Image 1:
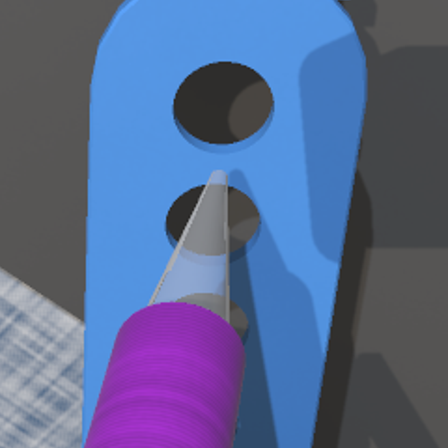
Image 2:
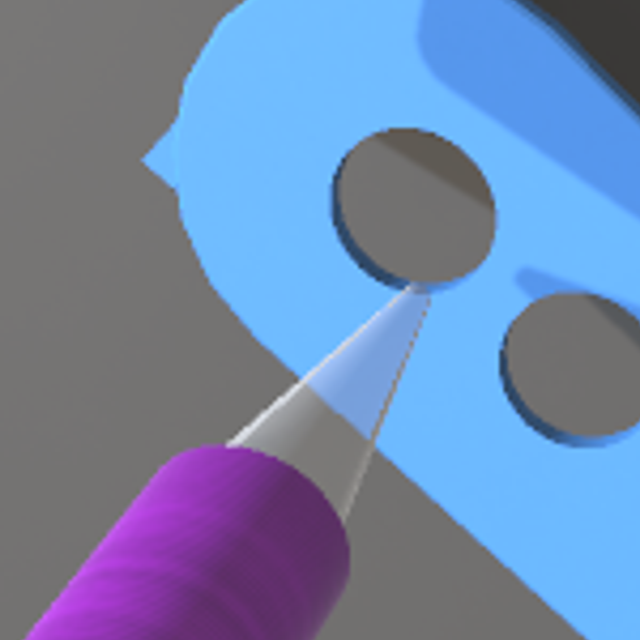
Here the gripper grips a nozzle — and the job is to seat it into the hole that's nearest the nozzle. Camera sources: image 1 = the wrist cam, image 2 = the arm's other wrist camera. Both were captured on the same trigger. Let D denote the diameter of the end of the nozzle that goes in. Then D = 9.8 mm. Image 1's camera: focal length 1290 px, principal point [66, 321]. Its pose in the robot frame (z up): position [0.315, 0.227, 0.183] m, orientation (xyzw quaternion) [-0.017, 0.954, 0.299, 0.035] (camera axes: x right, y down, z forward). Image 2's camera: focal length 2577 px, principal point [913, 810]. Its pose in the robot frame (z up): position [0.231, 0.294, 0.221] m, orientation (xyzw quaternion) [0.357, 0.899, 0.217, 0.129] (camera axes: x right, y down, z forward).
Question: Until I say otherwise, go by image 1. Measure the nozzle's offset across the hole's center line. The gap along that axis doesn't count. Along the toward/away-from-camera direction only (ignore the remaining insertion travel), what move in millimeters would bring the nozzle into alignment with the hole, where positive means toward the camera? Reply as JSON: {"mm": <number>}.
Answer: {"mm": 4.0}

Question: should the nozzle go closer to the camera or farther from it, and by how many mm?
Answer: closer to the camera, 4.0 mm

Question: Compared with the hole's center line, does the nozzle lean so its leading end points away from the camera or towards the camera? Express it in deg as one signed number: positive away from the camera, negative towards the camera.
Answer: -1

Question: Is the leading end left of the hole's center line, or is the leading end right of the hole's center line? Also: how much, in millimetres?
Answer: left, 0.9 mm

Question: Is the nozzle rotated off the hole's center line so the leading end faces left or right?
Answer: right
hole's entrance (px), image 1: [223, 108]
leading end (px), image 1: [219, 176]
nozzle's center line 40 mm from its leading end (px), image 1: [172, 385]
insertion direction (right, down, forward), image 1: [0.08, -0.57, 0.82]
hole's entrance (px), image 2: [413, 212]
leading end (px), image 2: [417, 297]
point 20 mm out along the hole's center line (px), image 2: [340, 294]
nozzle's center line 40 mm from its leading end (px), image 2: [218, 579]
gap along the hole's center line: 10.3 mm
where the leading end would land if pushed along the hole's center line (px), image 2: [451, 254]
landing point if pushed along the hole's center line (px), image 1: [217, 138]

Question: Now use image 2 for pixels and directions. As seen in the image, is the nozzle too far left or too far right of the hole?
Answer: Too far right

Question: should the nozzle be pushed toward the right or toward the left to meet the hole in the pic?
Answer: toward the left
